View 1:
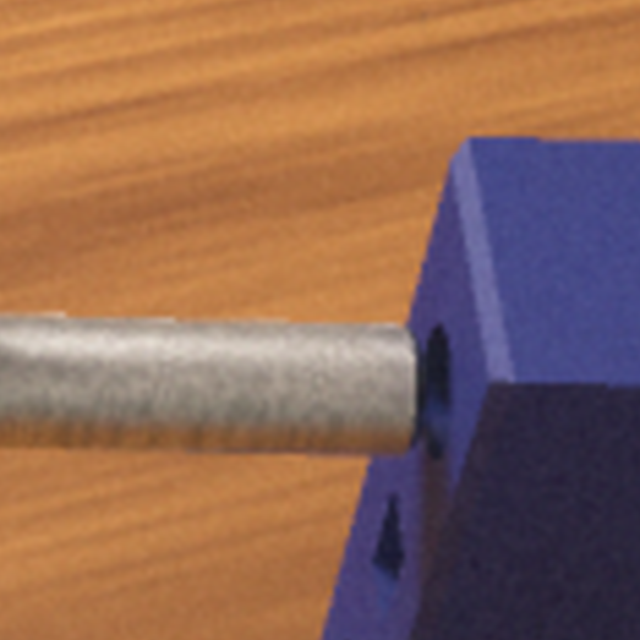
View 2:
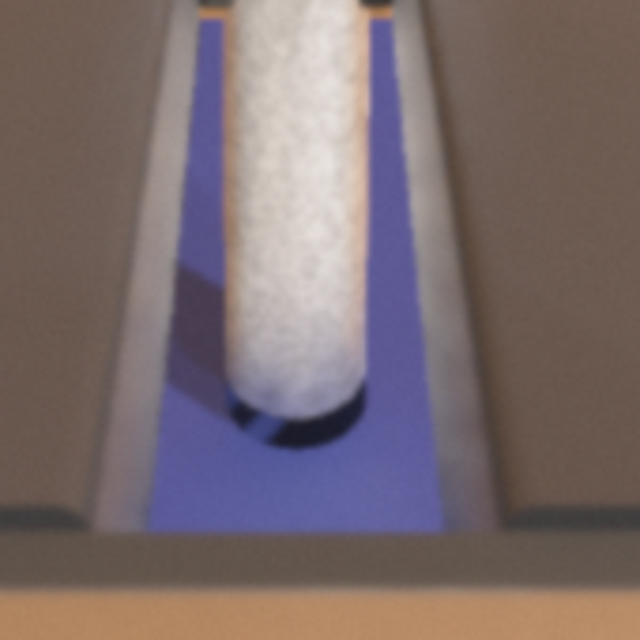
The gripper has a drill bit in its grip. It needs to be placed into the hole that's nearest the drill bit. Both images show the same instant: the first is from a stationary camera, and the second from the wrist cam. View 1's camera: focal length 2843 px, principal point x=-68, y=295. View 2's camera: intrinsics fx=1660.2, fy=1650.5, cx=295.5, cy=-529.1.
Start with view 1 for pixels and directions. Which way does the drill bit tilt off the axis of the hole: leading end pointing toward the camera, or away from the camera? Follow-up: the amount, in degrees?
toward, 0.1°
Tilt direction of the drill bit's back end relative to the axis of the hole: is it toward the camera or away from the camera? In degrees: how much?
away, 0.1°
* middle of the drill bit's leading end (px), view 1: x=414, y=391
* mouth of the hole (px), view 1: x=436, y=392
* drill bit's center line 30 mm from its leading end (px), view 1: x=93, y=383
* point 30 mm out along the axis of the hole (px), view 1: x=115, y=385
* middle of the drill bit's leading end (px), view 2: x=295, y=375
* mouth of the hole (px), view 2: x=296, y=394
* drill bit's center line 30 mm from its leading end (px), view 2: x=296, y=74
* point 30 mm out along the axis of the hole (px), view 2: x=296, y=95
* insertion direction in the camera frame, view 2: [0.00, 0.98, 0.21]
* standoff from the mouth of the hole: 2.1 mm
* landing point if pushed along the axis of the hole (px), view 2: x=295, y=395
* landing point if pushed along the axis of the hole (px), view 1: x=437, y=391
